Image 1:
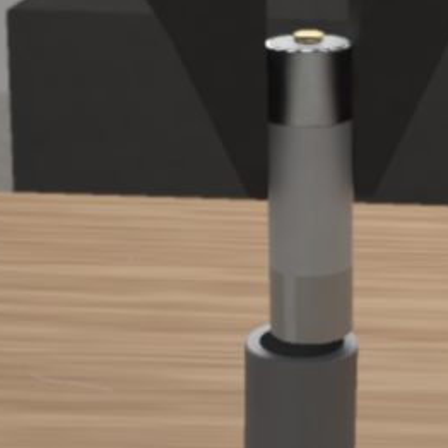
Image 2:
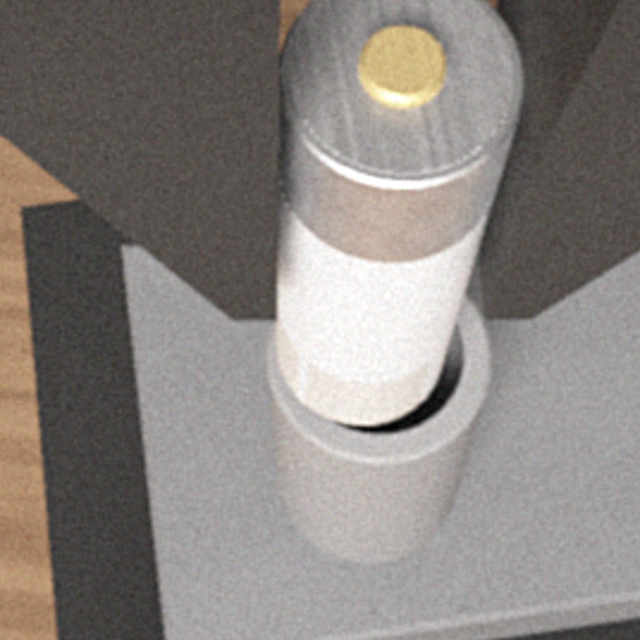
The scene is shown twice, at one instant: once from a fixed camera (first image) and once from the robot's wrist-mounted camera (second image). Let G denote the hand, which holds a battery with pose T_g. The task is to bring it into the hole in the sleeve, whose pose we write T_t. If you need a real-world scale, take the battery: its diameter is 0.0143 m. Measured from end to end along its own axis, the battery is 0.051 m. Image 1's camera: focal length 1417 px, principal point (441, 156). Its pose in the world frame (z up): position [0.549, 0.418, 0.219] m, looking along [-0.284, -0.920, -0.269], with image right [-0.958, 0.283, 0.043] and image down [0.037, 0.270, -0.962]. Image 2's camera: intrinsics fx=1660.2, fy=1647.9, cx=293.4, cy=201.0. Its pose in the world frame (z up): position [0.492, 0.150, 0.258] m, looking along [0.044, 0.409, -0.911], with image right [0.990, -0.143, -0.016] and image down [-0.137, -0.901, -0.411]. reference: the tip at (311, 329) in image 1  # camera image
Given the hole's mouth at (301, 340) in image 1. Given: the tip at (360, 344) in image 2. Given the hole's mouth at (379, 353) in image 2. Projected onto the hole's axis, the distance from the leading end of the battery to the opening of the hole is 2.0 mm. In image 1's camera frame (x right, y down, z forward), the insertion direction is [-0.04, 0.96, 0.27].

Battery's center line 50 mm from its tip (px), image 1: (308, 41)
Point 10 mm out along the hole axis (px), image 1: (302, 285)
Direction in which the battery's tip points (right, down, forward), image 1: [-0.01, 0.97, 0.26]
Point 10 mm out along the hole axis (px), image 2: (383, 312)
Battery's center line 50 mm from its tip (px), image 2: (401, 72)
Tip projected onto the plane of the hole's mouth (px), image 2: (359, 352)
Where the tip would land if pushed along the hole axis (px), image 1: (311, 340)

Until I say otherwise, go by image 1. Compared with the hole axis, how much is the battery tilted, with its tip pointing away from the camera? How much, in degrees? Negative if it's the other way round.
-1

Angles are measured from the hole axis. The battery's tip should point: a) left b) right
a

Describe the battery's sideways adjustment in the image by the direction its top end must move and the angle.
Right, 2°

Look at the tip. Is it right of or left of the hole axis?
Right

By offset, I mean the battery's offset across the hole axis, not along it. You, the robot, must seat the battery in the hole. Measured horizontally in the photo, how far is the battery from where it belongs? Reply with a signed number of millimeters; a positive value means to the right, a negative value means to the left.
+1.7 mm
